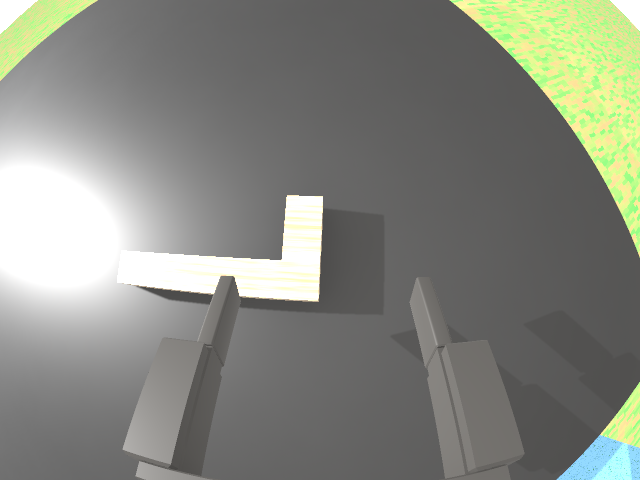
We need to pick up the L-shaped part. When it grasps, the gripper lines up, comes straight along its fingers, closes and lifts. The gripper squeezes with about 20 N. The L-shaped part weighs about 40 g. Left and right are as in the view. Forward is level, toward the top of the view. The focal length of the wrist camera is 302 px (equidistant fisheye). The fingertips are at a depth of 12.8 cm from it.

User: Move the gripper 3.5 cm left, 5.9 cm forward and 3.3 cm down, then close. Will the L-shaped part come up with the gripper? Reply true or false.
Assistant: true

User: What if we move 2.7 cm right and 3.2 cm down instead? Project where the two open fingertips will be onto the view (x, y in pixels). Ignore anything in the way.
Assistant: (304, 294) and (441, 292)
